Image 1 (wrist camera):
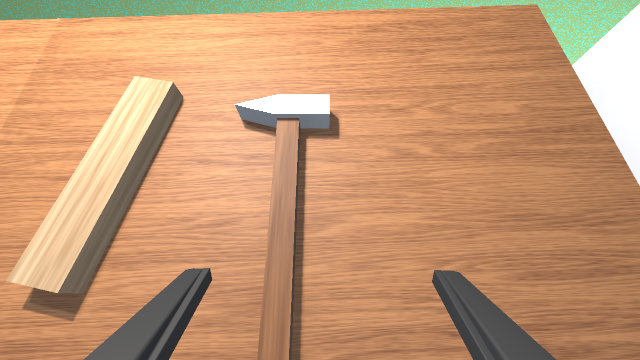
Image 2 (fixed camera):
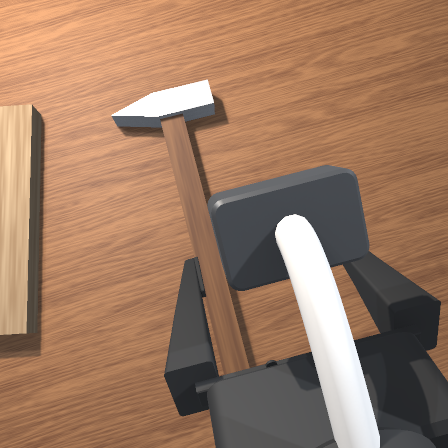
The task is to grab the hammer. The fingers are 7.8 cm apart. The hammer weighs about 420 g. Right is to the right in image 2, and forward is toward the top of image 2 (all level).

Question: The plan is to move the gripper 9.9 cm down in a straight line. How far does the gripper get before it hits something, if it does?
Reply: All the way
